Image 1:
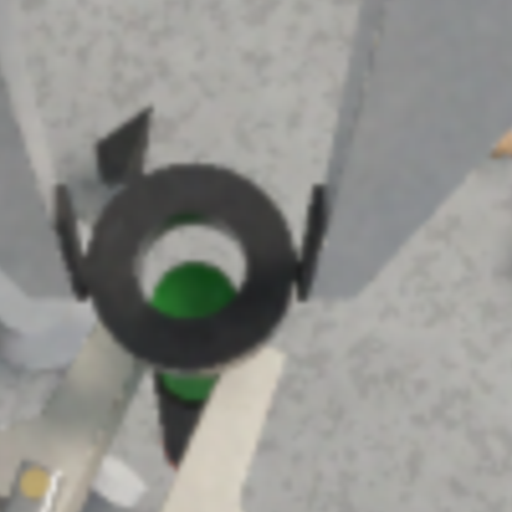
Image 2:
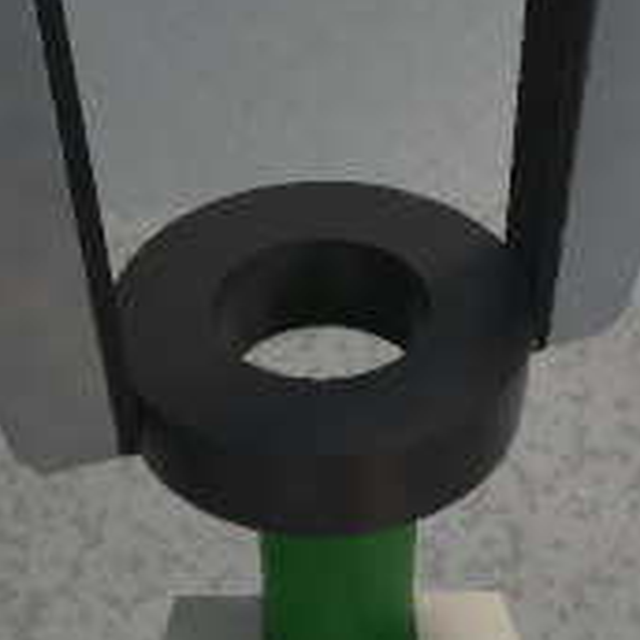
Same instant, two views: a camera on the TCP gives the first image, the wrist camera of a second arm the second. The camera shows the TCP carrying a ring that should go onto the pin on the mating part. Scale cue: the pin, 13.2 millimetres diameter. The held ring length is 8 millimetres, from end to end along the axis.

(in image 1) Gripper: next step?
Tilt the ring's tail end 3.6 deg to the right and 7.6 deg away from the viewer, pivoting on its leading end. Move the ring 1.8 mm toward the viewer. Then guide it straight on.
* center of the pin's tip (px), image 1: (195, 301)
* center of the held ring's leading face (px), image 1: (194, 276)
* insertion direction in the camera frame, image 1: [0.00, 0.32, 0.95]
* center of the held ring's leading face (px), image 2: (324, 392)
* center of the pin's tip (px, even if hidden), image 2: (336, 471)
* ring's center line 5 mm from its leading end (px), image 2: (322, 338)
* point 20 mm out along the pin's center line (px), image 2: (332, 219)
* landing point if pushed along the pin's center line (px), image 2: (325, 459)
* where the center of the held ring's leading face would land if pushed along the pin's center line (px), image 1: (194, 290)
